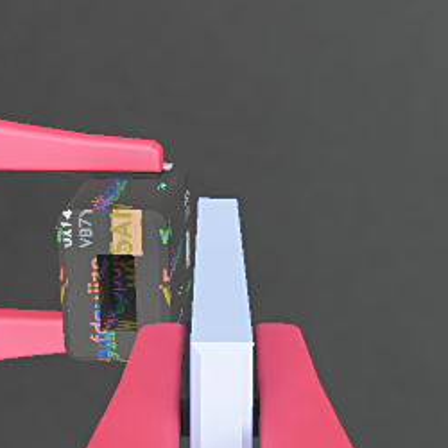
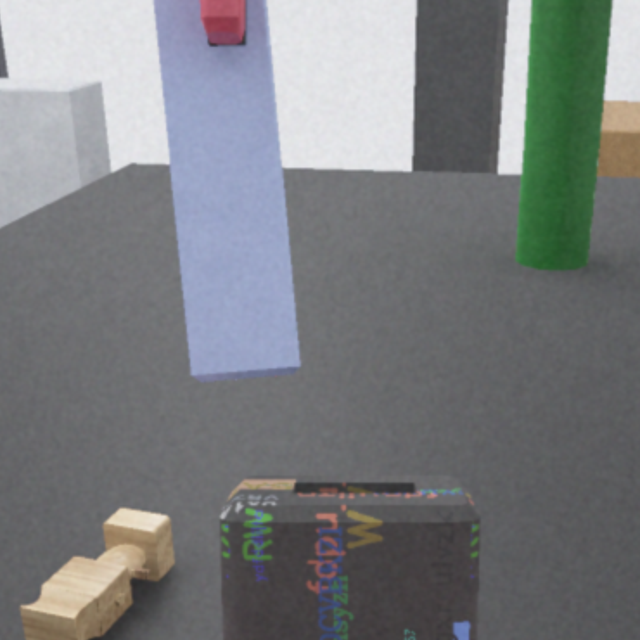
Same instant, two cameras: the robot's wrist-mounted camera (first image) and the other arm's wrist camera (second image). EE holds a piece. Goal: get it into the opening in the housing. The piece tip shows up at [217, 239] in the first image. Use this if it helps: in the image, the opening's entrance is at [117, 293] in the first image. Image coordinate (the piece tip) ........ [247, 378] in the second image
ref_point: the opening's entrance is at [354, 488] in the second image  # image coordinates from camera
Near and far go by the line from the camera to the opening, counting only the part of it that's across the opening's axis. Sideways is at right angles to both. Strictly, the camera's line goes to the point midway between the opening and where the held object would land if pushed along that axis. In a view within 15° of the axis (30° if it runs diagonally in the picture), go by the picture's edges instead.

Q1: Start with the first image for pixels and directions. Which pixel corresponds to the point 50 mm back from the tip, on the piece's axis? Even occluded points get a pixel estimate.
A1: [219, 333]
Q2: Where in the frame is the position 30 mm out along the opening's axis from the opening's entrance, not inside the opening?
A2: [85, 361]
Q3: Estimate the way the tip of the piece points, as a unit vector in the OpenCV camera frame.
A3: [-0.02, -0.18, 0.98]
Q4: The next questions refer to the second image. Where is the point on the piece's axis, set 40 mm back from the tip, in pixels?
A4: [220, 98]
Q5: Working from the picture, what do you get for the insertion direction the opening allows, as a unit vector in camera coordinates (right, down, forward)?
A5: [0.00, 0.98, 0.21]
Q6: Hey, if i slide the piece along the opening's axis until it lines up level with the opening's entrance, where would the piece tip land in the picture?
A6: [249, 459]
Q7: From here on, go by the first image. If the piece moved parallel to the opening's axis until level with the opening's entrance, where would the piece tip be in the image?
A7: [222, 217]
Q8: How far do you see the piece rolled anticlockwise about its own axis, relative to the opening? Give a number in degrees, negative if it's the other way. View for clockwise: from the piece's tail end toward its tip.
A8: -1
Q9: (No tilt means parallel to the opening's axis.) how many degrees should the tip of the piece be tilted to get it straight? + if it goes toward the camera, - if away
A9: +6°
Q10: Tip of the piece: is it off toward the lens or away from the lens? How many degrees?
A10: Away from the lens, 6°
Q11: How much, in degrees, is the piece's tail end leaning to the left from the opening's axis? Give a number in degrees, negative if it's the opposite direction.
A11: -3
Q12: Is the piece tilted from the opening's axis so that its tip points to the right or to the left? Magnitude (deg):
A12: Left, 3 degrees
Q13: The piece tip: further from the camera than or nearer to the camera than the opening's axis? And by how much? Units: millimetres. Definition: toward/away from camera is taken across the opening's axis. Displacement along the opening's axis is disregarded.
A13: Nearer, 22 mm
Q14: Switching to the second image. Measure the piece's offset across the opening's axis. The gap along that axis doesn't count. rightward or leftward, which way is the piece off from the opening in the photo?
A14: leftward
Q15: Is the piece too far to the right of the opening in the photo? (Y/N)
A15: N
